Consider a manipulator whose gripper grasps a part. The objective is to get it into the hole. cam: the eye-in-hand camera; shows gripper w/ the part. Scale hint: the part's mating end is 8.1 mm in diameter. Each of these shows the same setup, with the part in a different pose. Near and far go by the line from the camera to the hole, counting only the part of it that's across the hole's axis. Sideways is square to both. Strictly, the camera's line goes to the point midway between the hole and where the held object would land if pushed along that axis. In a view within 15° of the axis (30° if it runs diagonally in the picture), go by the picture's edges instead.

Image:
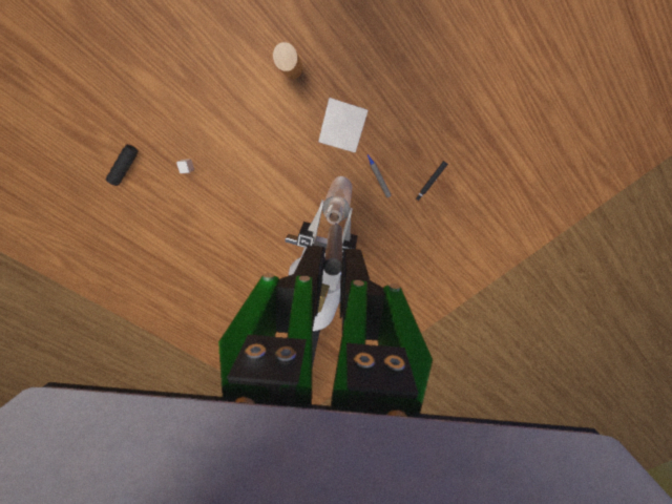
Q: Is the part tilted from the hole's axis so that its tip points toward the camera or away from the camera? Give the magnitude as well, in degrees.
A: Away, 6°
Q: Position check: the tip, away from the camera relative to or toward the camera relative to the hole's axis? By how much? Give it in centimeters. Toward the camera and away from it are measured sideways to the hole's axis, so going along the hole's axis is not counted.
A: Toward, 0.18 cm
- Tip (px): (336, 223)

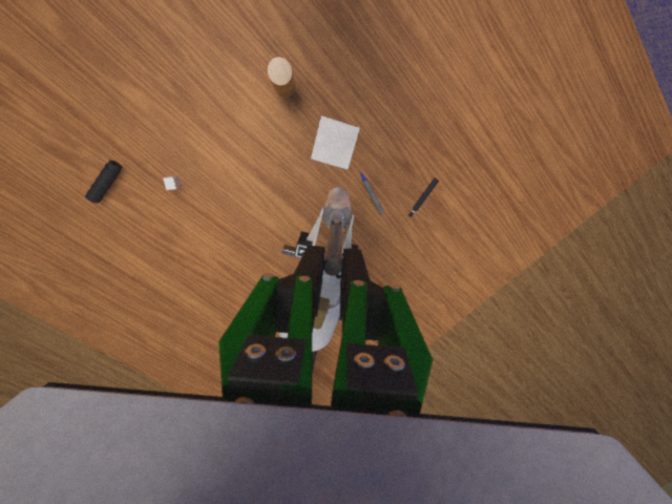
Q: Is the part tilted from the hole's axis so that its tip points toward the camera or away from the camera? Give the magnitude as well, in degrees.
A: 0°
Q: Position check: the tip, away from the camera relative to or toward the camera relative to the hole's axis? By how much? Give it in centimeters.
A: 0.00 cm
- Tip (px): (336, 223)

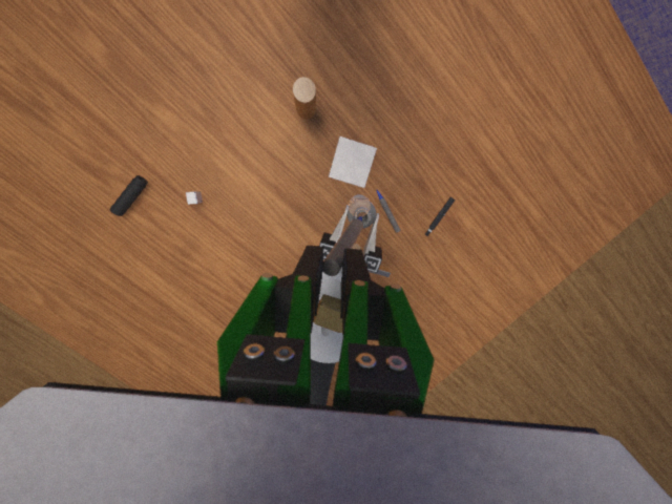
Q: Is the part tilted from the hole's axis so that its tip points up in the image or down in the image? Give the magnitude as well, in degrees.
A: Up, 12°
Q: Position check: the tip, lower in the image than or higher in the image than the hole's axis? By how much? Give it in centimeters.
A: Higher, 0.07 cm
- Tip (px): (361, 217)

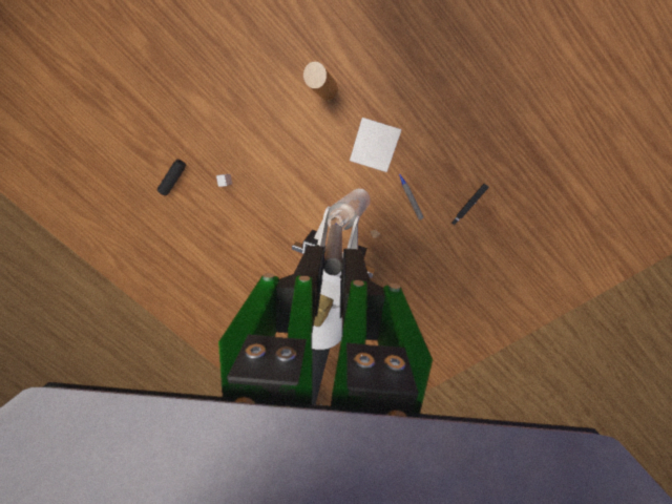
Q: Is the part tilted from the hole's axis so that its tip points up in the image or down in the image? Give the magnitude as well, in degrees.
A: Up, 1°
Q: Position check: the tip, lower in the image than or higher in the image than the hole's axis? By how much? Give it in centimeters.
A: Lower, 0.03 cm
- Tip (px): (336, 223)

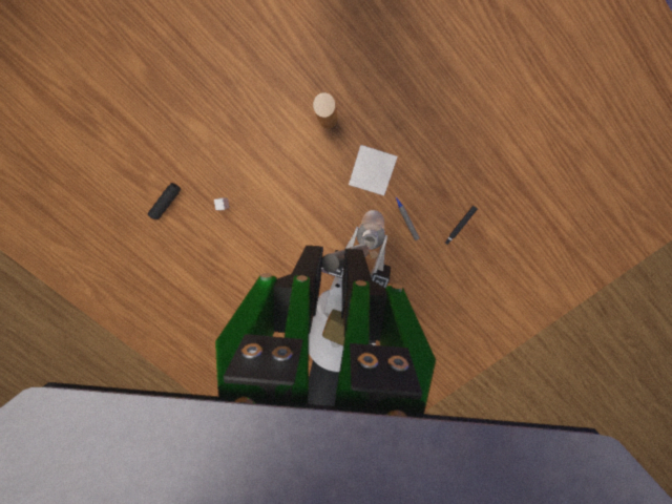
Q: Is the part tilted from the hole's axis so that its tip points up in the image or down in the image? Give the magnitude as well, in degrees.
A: Down, 9°
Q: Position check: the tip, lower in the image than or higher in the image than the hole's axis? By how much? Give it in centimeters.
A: Lower, 0.34 cm
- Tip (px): (368, 248)

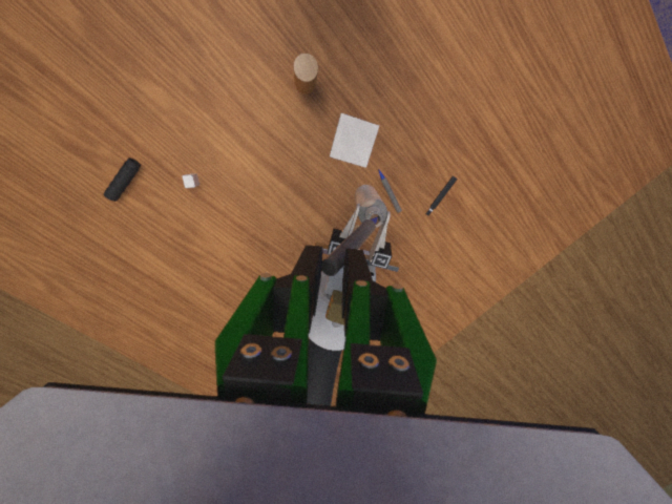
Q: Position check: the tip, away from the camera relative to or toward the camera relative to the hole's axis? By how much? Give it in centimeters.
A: Toward, 0.31 cm
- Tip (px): (376, 218)

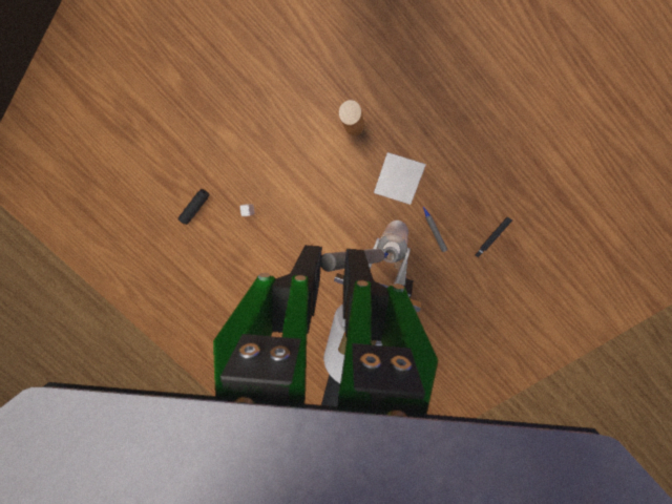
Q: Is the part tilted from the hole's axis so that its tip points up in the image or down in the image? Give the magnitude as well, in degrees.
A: Down, 9°
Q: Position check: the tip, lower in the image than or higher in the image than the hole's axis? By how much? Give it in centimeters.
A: Higher, 0.14 cm
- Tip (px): (387, 254)

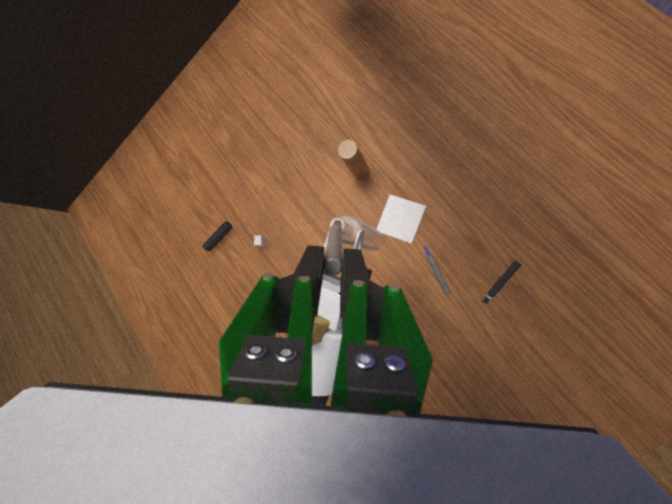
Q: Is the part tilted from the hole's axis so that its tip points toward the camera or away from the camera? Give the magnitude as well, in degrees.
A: Away, 31°
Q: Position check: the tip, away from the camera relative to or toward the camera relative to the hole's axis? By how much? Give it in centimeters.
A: Toward, 0.21 cm
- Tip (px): (336, 223)
